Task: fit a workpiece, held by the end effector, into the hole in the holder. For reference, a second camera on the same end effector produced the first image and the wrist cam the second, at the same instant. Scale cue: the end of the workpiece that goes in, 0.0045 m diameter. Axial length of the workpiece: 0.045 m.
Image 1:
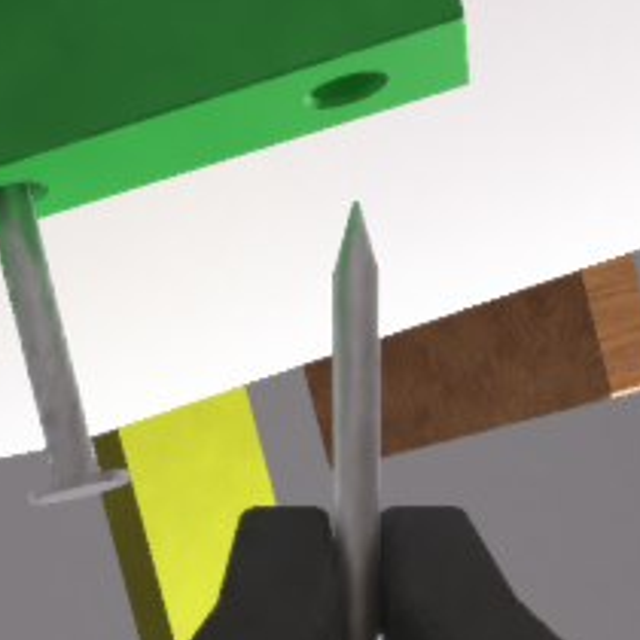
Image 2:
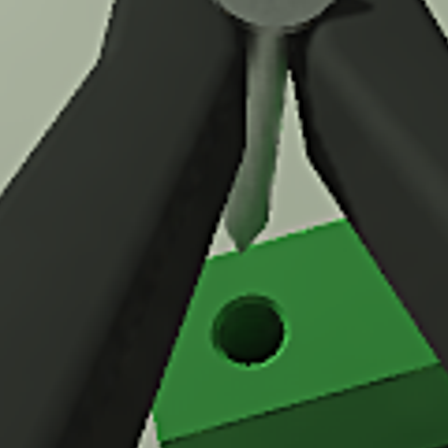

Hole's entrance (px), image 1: (346, 90)
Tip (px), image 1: (356, 202)
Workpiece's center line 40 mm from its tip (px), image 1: (356, 616)
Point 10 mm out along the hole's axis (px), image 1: (372, 193)
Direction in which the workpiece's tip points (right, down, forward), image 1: [0.00, -1.00, 0.02]
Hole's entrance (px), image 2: (250, 331)
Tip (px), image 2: (240, 249)
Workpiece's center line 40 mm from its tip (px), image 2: (268, 15)
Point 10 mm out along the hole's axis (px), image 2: (231, 290)
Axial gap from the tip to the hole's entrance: 9.3 mm
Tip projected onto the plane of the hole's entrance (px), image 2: (258, 289)
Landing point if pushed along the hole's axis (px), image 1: (332, 110)
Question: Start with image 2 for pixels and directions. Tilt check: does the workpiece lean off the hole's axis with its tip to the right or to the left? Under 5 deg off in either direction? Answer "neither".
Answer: Left
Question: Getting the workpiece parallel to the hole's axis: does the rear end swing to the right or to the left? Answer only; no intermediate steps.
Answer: Left
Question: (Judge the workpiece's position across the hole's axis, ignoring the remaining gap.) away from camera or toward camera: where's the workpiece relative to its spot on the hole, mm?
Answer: away from camera, 4.0 mm
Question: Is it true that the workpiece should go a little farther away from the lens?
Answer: No
